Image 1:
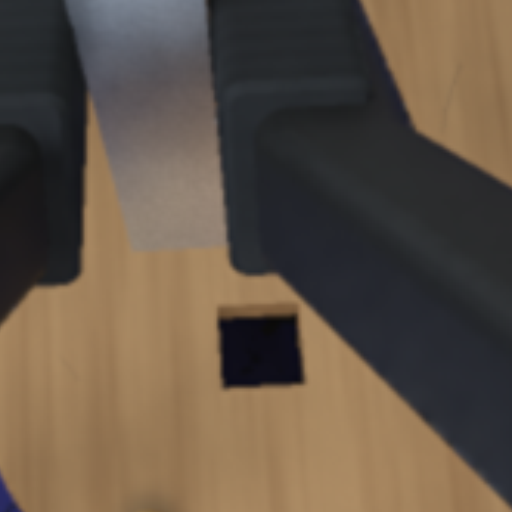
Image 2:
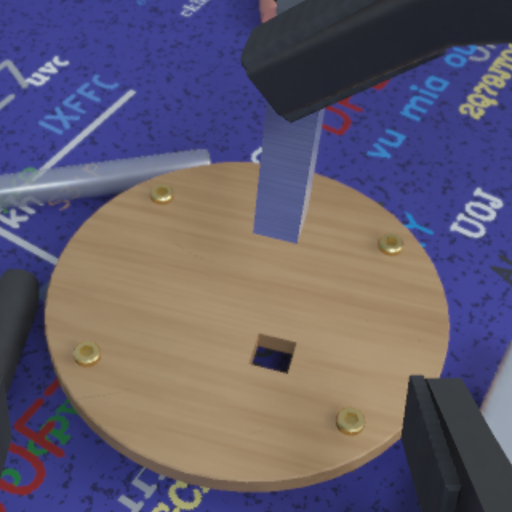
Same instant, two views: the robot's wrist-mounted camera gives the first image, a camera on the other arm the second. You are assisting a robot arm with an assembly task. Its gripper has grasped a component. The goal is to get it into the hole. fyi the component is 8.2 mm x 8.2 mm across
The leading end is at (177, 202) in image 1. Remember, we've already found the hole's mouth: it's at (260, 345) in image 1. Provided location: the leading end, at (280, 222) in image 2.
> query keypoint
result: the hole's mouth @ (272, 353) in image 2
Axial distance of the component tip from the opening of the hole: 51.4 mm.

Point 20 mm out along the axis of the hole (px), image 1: (263, 296)
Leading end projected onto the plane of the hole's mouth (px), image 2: (264, 380)
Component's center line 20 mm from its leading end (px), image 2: (291, 140)

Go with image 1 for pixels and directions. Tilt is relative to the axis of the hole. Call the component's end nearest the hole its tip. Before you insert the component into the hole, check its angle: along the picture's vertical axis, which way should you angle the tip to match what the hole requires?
Down

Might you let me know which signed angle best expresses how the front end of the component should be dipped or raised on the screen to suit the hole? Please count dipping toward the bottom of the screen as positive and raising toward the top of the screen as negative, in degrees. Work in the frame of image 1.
+1.8°
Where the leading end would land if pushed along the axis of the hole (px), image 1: (189, 349)
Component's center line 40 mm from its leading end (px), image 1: (148, 34)
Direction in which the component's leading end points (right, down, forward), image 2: [-0.03, 0.62, 0.79]
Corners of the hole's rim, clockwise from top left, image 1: (216, 306), (298, 302), (305, 384), (221, 389)
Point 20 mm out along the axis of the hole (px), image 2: (278, 298)

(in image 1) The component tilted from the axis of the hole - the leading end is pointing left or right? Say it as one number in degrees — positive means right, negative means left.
1.4

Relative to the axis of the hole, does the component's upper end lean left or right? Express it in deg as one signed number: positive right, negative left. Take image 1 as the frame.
-1.4

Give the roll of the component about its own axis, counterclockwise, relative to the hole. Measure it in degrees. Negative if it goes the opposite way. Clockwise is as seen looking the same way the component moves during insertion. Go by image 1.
0.0

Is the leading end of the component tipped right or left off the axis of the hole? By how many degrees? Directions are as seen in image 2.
Left, 1.5°

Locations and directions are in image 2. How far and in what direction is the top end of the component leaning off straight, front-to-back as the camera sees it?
1.7° toward the camera

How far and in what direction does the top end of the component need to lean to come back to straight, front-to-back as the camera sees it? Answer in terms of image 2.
1.7° away from the camera
